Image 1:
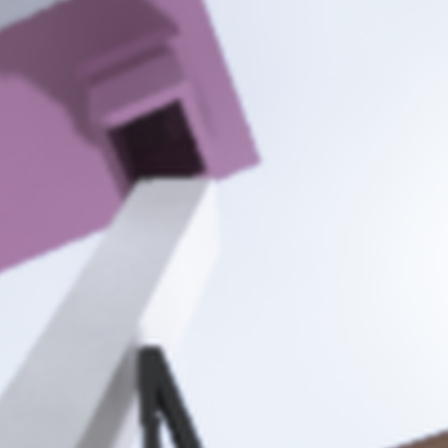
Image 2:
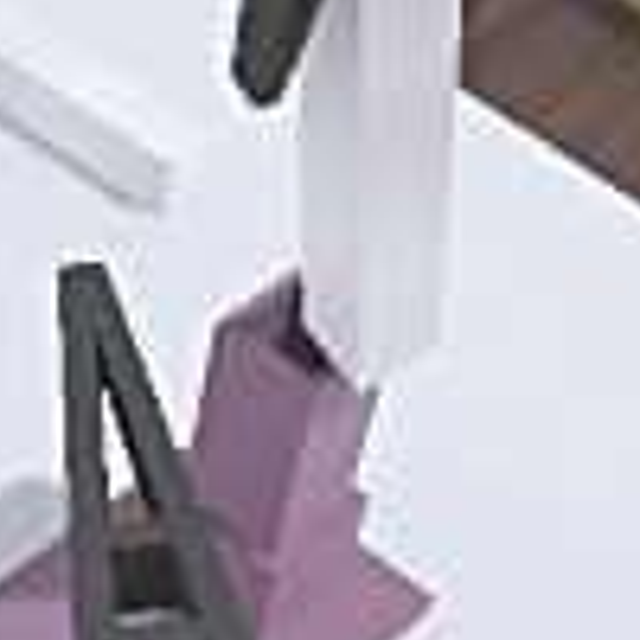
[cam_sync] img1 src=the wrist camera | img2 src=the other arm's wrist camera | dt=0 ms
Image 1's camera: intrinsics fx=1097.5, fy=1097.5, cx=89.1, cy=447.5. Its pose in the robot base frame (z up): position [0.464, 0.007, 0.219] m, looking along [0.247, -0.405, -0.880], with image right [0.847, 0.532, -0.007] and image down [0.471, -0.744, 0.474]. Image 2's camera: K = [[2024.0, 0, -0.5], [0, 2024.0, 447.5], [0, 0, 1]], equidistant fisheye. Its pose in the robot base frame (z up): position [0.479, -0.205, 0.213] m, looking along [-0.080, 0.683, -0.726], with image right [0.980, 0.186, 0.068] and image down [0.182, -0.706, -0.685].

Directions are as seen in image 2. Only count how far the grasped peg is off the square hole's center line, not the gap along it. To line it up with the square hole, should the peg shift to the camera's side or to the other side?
the other side
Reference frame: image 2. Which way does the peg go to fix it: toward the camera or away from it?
Away from the camera, 4.5 mm.
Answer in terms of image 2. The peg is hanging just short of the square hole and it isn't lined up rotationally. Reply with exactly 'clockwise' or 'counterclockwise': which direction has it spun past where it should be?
clockwise
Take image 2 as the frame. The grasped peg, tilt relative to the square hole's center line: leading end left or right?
Right
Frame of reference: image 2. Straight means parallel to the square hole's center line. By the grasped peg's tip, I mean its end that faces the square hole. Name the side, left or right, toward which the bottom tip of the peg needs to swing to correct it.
left
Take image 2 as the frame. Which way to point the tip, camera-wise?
Toward the camera.
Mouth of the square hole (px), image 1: (157, 151)
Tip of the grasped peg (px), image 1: (179, 215)
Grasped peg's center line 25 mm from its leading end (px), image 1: (140, 289)
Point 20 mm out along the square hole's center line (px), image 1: (164, 185)
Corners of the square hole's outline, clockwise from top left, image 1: (105, 130), (179, 97), (208, 171), (136, 202)
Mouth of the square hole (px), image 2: (305, 328)
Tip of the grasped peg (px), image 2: (371, 335)
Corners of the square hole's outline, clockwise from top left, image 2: (236, 324), (298, 281), (374, 332), (313, 378)
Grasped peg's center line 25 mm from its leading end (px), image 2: (374, 207)
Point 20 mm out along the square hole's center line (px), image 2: (335, 202)
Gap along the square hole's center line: 5.6 mm
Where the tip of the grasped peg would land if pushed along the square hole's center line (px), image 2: (362, 369)
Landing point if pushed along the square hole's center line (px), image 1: (177, 205)
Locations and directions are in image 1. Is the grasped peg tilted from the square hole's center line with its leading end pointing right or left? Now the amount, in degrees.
Right, 16°
